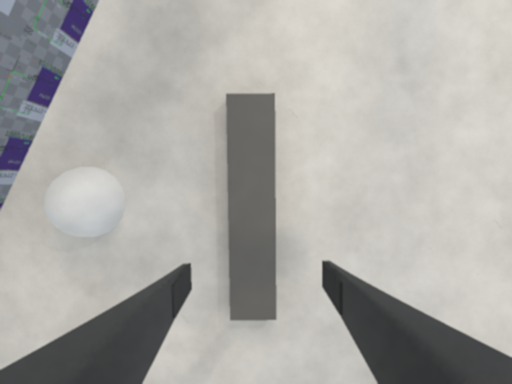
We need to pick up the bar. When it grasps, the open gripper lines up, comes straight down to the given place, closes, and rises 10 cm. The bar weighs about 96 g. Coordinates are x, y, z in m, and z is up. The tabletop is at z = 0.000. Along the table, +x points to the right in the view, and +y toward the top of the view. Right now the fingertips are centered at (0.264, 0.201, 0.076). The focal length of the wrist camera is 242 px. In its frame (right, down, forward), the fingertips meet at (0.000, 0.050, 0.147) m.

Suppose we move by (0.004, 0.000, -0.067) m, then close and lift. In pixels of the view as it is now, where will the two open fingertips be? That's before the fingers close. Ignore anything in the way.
(216, 245) and (305, 243)

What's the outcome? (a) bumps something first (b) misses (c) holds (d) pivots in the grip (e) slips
c

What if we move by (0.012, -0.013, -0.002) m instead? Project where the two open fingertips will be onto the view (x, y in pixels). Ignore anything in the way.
(212, 294) and (339, 292)

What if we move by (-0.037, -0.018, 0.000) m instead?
(130, 304) and (260, 301)
